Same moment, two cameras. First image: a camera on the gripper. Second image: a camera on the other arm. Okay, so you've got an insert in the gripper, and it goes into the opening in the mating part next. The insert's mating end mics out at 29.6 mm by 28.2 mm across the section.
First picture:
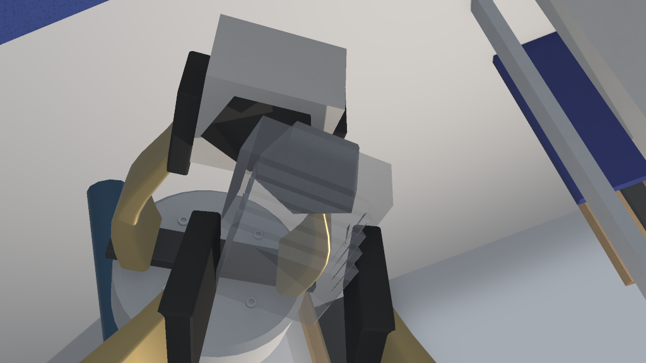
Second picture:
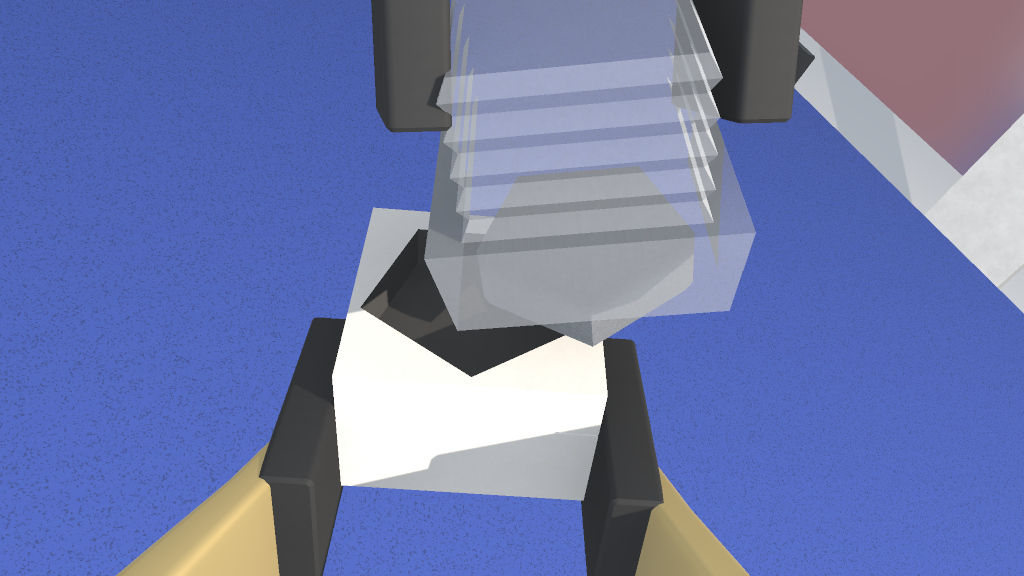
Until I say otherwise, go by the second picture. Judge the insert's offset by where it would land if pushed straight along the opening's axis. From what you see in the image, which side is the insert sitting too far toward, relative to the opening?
The right
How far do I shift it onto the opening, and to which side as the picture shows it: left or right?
15.7 mm to the left
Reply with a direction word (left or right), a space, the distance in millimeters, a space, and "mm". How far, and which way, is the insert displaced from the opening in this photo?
right 15.7 mm
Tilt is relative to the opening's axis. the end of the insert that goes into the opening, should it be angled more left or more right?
left
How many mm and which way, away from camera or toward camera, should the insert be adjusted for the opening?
2.2 mm toward the camera.
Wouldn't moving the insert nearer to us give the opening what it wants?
Yes
